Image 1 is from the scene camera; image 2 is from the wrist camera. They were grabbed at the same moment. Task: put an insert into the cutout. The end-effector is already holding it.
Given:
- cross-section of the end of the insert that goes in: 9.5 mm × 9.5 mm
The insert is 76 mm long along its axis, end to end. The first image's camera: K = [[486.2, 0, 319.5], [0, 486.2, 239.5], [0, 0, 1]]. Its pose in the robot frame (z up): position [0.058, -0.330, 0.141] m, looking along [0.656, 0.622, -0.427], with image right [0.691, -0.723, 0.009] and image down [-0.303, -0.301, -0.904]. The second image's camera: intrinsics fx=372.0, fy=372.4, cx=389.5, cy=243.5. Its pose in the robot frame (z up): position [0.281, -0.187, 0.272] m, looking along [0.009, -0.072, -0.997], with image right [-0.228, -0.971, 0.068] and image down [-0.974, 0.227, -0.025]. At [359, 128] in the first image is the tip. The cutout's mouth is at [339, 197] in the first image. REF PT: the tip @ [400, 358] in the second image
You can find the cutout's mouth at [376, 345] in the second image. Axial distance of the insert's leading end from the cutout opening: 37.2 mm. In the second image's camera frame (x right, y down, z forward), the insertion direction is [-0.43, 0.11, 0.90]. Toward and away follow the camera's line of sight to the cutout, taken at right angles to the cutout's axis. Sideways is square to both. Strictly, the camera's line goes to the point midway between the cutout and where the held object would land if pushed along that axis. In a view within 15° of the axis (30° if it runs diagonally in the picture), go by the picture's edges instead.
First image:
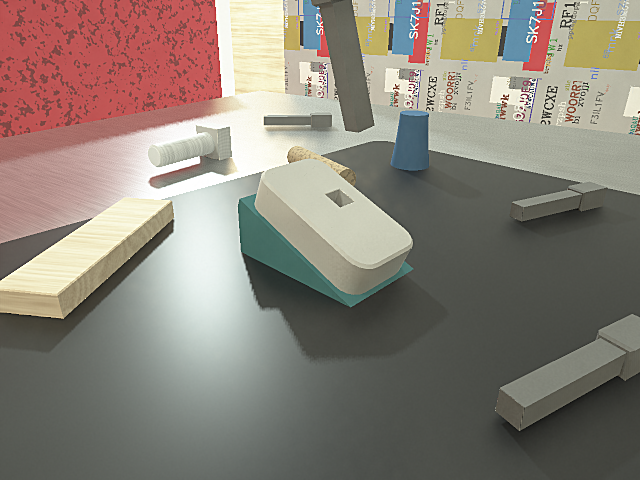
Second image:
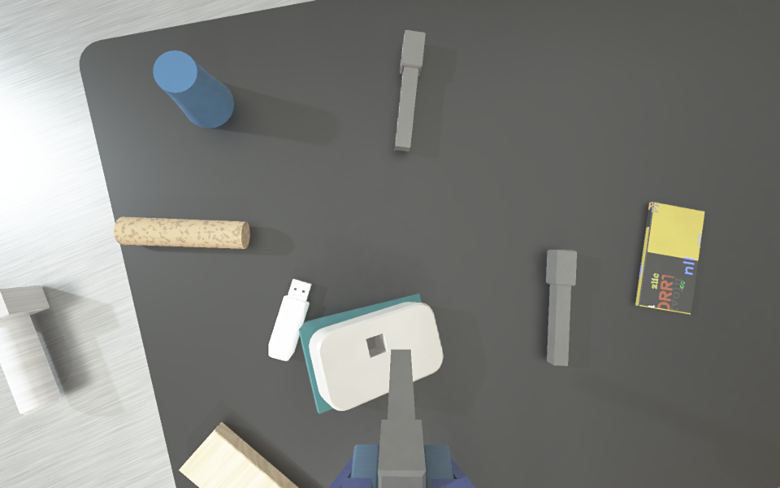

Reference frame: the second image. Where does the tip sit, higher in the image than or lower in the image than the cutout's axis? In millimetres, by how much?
lower, 2.0 mm
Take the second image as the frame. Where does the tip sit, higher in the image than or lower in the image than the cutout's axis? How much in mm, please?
lower, 2.0 mm
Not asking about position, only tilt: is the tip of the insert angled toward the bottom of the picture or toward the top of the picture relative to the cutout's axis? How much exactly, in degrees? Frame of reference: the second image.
up, 27°
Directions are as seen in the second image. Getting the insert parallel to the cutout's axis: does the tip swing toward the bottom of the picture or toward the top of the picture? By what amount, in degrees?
down, 27°
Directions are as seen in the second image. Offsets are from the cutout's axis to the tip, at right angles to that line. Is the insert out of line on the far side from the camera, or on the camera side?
On the camera side, 3.0 mm.
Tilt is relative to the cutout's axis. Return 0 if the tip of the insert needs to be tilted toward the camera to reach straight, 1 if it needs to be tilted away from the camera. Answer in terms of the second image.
0
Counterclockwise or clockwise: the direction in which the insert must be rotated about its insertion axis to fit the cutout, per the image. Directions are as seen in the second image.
counterclockwise
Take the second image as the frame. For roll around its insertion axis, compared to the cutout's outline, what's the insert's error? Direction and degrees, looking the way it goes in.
Clockwise 10°
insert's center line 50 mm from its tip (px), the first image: [336, 8]
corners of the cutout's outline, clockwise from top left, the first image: [325, 194], [339, 188], [354, 201], [340, 207]
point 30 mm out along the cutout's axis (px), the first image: [360, 146]
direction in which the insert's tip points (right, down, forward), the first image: [0.23, 0.86, 0.46]
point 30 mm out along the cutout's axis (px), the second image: [400, 353]
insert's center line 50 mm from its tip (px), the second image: [401, 430]
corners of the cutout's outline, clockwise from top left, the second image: [366, 339], [383, 333], [387, 351], [370, 357]
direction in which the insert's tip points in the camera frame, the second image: [0.02, -0.20, 0.98]
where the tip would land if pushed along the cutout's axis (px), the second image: [371, 347]
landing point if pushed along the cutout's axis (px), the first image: [335, 193]
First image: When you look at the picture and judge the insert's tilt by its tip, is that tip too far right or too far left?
The tip is too far right.
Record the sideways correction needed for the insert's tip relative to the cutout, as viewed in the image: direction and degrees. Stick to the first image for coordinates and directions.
Left, 32°
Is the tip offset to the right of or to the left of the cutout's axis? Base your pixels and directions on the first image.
left
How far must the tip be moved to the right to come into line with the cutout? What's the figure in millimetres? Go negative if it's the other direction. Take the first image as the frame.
3.0
